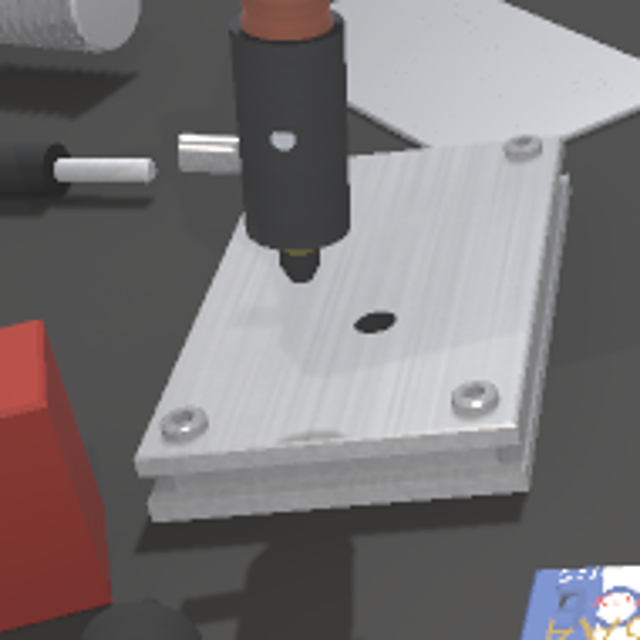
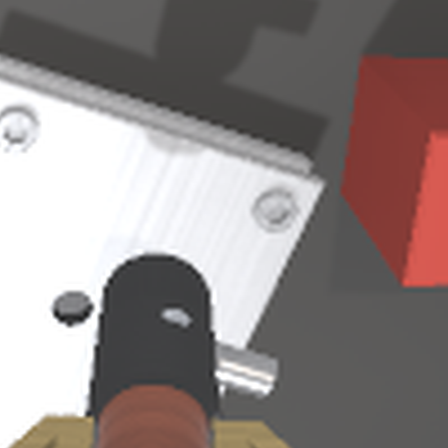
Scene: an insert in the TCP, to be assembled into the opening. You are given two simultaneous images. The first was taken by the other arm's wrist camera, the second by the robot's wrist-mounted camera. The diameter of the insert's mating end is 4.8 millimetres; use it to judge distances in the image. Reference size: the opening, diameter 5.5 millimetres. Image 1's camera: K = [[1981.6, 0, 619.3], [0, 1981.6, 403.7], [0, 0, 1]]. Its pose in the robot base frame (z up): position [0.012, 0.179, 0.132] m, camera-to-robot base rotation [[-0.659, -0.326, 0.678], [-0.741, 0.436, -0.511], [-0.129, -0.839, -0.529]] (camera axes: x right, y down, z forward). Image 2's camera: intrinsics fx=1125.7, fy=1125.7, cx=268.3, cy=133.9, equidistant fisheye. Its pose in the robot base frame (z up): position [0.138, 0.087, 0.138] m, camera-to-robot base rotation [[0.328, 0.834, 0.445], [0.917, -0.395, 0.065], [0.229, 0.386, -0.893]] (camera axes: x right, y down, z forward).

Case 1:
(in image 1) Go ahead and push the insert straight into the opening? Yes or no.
No. Swing the insert's tail end 9.3° left and 2.4° farther from the camera, pivoting on its tip. Shift the insert 7.9 mm right and 15.0 mm farther from the camera. Then push it straight in.
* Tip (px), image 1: (300, 277)
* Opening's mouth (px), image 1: (375, 322)
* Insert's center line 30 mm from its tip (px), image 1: (288, 48)
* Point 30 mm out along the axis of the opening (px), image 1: (329, 117)
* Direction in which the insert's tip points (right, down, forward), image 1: [-0.04, 0.84, 0.54]
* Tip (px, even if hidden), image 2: (157, 275)
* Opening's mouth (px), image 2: (72, 308)
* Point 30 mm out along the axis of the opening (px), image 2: (93, 442)
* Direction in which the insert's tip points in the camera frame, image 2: [-0.08, -0.33, 0.94]
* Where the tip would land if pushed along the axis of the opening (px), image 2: (139, 213)
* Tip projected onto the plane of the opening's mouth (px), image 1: (328, 390)
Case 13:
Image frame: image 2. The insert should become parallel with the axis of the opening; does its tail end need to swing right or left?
Right
